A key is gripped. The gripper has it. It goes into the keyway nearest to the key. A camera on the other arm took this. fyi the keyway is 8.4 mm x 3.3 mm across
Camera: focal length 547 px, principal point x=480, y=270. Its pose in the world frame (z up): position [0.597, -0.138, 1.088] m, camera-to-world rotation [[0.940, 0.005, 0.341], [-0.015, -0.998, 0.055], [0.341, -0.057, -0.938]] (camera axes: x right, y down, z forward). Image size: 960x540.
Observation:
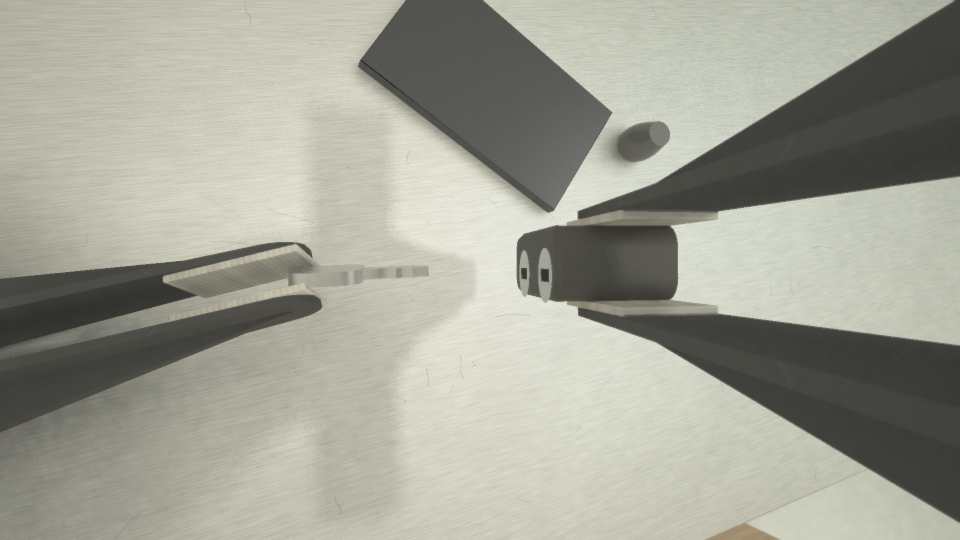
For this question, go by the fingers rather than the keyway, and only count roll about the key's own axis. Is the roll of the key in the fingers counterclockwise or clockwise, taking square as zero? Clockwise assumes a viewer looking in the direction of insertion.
clockwise
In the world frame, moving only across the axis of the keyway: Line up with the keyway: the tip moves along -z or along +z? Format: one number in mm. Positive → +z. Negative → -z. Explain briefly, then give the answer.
Move down in the image ≈ 1.1 mm, along [0.01, -1.00, -0.05]
Move farther from the camera ≈ 2.1 mm, along [0.22, 0.05, -0.98]
z: 1.1 × -0.05 + 2.1 × -0.98 = -2.1 mm
Answer: -2.1
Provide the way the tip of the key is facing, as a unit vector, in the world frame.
[0.98, 0.04, 0.22]
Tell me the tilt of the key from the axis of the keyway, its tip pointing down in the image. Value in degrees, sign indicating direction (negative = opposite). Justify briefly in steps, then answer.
Tip at x=428, y=270
30 mm back along its center line: x=320, y=275
If it were straight, that would be at x=320, y=271
The difference has a component of 4.3 px down in the image
At about 3.57 px/mm, that's 4.3 / 3.57 = 1.2 mm
Its rear end leans asin(1.2 / 30) = 2° that way, so its tip points up in the image
Answer: -2
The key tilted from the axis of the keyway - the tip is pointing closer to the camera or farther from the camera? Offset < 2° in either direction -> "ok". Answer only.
ok
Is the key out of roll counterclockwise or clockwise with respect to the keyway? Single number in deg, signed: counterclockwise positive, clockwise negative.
-6
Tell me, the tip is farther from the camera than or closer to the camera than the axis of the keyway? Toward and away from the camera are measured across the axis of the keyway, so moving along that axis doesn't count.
closer
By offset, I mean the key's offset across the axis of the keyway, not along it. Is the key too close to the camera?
Yes.
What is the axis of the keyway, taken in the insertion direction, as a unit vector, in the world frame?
[0.98, 0.00, 0.22]
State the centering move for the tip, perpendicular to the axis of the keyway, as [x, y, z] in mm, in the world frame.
[0.5, -1.0, -2.1]
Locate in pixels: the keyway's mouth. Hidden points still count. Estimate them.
x=524, y=273
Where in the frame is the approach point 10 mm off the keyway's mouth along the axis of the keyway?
x=491, y=273
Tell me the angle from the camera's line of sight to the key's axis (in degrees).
88
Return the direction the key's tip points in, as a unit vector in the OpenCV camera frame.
[0.99, -0.05, 0.13]
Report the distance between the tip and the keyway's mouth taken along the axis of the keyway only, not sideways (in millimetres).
28.5
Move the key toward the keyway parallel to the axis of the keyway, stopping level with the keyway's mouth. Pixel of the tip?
x=525, y=269
